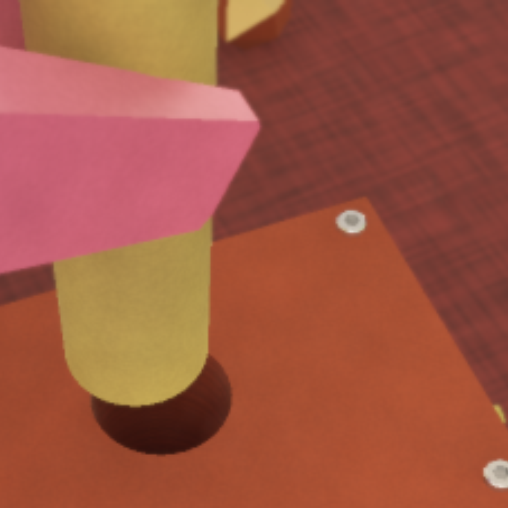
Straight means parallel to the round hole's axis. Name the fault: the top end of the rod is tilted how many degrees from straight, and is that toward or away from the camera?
2 degrees toward the camera
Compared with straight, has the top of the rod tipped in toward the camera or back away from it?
It has tipped 2 degrees in toward the camera.
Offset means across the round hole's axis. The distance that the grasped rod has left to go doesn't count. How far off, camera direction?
1.2 mm too close to the camera.
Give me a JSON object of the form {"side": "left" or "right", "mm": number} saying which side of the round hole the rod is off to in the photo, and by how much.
{"side": "left", "mm": 3.9}
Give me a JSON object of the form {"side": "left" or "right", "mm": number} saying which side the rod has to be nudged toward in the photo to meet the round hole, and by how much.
{"side": "right", "mm": 3.9}
